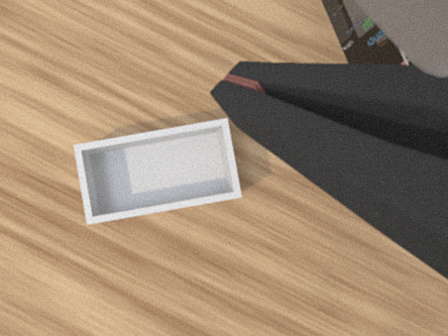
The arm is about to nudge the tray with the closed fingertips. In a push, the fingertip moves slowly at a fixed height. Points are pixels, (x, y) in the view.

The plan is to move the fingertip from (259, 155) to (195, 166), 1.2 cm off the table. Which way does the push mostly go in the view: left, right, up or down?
left

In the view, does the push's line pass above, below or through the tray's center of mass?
Through it

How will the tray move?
It slides along with almost no turn.
